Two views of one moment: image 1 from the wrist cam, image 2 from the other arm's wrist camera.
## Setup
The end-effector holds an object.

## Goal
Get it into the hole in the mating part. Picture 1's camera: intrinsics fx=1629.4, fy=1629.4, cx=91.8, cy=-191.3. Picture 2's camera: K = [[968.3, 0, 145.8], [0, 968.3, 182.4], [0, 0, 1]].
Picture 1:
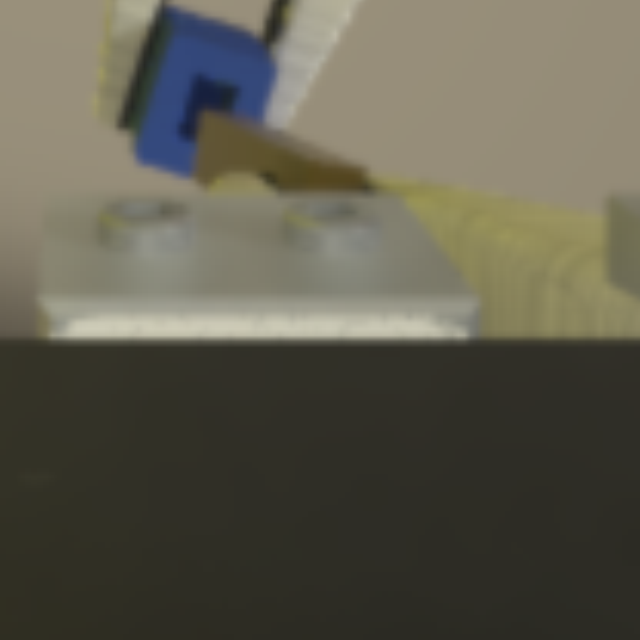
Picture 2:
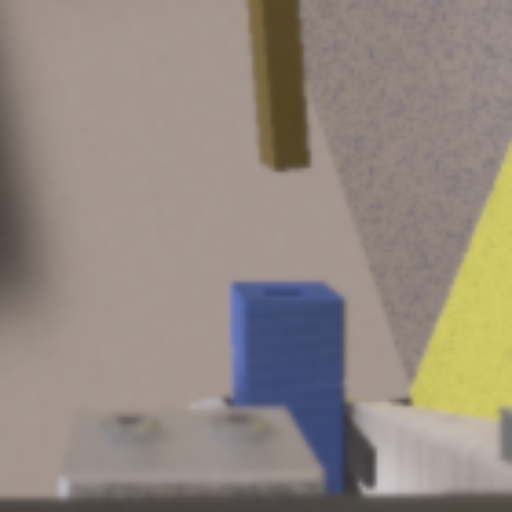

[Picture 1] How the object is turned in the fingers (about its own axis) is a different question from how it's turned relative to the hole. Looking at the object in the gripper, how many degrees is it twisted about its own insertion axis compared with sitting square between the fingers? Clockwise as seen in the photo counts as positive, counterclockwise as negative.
9°

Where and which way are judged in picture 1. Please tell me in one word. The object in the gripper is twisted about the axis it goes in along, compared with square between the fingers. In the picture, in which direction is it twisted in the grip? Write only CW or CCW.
CW

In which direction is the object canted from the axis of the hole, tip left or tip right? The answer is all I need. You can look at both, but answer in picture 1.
left

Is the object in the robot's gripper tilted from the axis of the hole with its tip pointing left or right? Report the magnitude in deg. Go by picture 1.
left, 7 degrees

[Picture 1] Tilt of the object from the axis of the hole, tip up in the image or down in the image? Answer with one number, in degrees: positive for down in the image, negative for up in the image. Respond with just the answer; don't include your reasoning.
6

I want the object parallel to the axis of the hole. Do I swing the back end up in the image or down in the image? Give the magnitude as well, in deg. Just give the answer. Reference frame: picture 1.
down, 6 degrees

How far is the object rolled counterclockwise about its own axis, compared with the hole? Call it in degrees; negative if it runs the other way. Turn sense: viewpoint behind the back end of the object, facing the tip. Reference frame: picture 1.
8
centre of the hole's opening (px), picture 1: (206, 113)
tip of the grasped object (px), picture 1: (218, 146)
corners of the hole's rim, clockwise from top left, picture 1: (195, 75), (237, 88), (217, 151), (175, 138)
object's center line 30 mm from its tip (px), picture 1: (289, 186)
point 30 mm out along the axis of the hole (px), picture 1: (229, 174)
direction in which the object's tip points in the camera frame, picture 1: [-0.14, 0.08, 0.99]
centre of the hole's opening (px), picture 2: (285, 290)
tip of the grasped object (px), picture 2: (285, 166)
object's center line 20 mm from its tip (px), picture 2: (274, 20)
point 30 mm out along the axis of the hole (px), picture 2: (284, 74)
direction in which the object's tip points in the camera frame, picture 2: [0.10, 0.98, 0.18]
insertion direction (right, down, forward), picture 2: [0.01, 1.00, 0.04]
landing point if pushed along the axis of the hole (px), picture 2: (285, 290)
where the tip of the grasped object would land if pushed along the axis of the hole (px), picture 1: (206, 114)

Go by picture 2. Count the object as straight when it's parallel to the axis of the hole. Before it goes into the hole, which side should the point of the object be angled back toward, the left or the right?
It should be angled back toward the left.

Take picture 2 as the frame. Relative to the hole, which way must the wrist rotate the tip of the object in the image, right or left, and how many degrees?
Left, 4 degrees
